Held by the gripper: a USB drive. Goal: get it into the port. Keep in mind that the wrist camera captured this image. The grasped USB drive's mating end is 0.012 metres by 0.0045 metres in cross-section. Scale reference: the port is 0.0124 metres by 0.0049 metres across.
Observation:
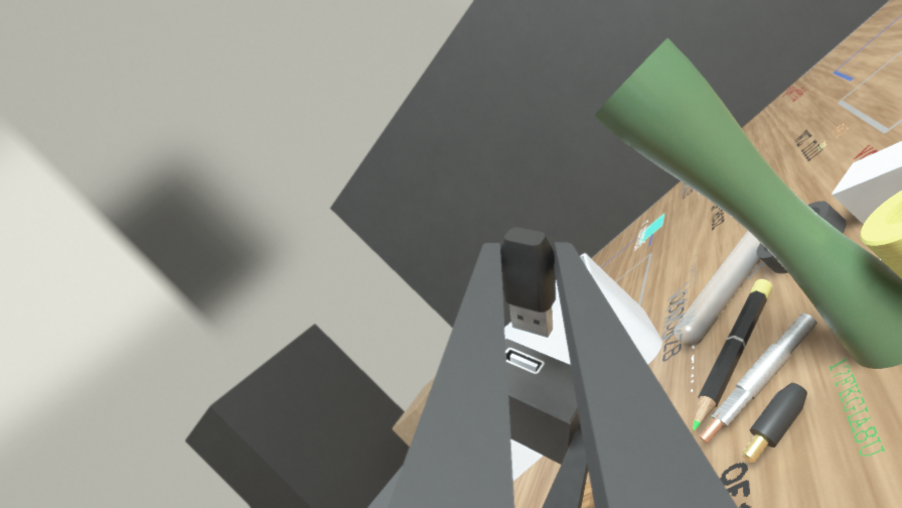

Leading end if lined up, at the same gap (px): [523, 320]
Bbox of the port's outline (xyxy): [502, 348, 542, 372]
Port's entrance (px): [522, 360]

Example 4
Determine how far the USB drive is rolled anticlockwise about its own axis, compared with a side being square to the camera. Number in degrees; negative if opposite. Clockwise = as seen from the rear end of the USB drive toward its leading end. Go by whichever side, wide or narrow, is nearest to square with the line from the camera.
-27

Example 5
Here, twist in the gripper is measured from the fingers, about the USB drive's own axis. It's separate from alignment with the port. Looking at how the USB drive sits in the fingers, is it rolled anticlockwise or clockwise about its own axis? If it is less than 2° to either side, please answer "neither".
Clockwise
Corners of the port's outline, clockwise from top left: [509, 348], [542, 362], [536, 372], [502, 358]
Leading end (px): [532, 328]
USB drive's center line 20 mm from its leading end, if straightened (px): [533, 277]
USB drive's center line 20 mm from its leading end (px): [528, 278]

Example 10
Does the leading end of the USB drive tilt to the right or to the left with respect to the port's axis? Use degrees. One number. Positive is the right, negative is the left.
4

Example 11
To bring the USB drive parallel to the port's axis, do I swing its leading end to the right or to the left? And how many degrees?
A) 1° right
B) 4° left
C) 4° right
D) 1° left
B
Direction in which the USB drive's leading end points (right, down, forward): [0.15, 0.79, 0.59]
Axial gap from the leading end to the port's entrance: 18 mm

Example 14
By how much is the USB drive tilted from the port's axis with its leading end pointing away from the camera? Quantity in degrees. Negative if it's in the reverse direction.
1

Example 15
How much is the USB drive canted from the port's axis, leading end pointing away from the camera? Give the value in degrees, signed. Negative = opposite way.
1
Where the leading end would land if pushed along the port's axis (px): [531, 368]

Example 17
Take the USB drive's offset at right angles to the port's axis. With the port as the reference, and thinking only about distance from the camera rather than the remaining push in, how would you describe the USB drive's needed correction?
Further from the camera

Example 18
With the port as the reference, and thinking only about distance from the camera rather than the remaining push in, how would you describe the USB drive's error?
Closer to the camera than the target
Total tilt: 5°
